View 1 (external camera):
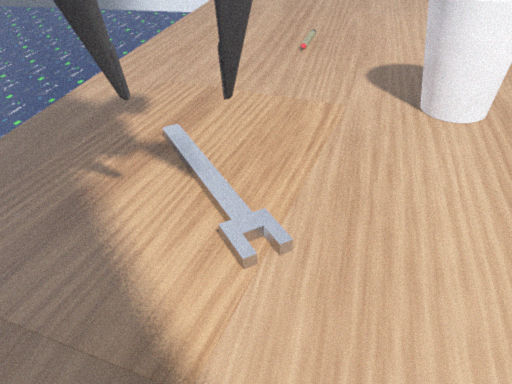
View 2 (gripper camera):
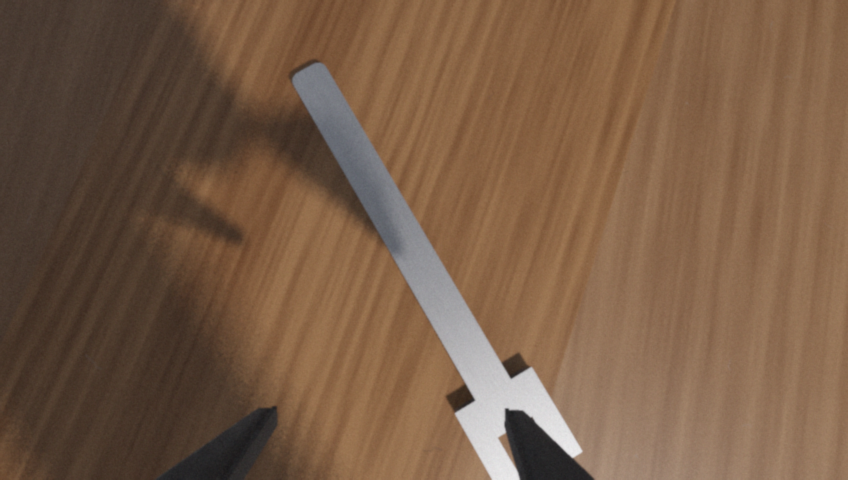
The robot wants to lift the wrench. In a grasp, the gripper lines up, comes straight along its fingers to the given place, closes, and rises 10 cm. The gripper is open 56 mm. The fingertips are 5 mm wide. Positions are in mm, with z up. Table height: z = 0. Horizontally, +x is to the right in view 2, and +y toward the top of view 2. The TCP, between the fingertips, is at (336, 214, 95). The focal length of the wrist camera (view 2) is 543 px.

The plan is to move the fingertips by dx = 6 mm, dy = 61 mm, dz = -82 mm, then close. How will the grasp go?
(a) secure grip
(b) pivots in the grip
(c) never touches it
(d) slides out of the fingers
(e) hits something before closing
c
